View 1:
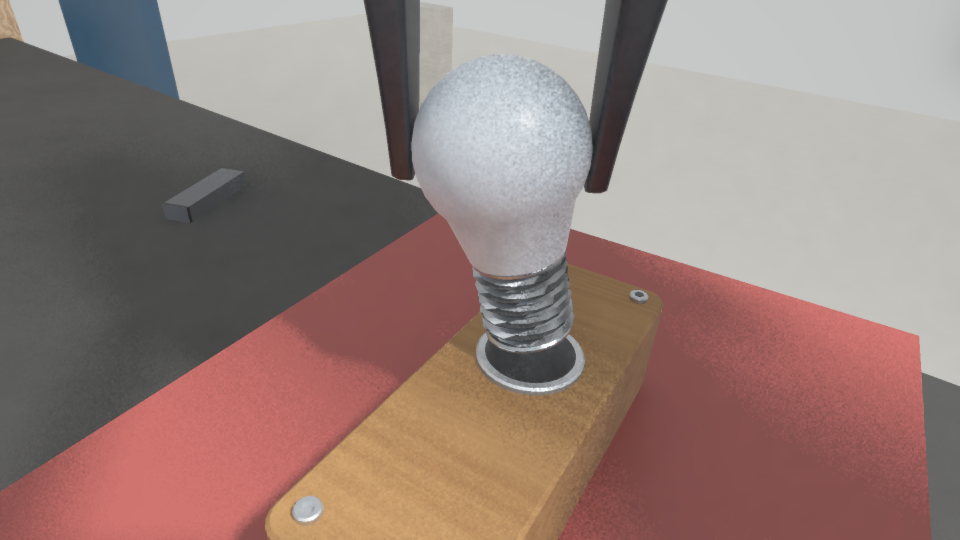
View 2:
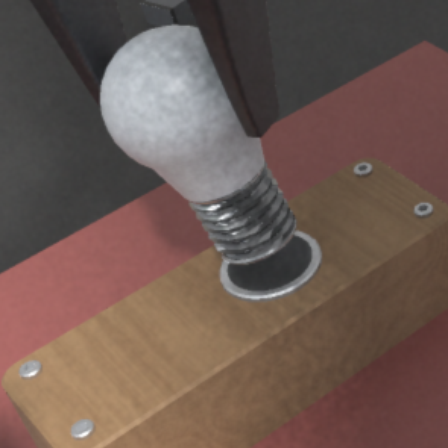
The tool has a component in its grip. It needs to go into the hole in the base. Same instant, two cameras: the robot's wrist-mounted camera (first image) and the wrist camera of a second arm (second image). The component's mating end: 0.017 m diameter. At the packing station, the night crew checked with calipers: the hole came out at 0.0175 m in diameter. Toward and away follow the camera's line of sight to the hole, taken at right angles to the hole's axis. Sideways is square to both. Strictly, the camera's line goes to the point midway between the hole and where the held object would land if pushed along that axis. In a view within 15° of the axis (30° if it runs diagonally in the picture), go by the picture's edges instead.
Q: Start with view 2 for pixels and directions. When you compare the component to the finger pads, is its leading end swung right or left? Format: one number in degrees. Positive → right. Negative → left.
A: +13

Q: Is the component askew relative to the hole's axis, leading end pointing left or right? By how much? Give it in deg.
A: Right, 9 degrees

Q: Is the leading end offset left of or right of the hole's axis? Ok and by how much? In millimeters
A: Left, 0.4 mm

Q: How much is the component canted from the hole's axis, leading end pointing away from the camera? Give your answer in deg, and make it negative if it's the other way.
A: -8

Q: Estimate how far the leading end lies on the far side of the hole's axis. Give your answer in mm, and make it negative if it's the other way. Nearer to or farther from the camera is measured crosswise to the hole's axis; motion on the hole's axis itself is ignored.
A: +0.7

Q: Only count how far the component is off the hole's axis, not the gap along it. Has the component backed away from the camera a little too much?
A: Yes
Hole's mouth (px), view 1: [530, 351]
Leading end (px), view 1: [529, 326]
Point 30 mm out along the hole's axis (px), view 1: [547, 210]
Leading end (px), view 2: [260, 239]
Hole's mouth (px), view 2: [270, 261]
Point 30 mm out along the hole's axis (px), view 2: [231, 147]
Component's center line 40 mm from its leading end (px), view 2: [167, 77]
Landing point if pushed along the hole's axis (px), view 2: [267, 260]
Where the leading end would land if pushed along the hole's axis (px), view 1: [526, 350]
